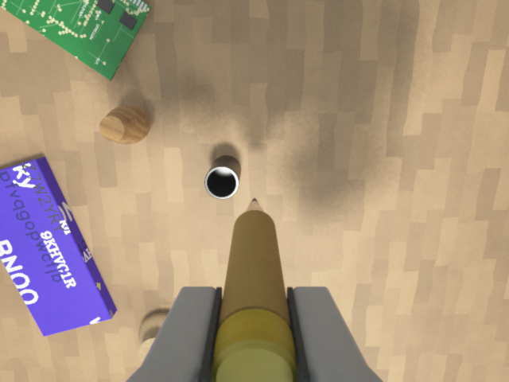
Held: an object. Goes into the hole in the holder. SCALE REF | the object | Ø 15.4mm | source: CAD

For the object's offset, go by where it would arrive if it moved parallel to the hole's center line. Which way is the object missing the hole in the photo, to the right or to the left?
It's missing it to the right.
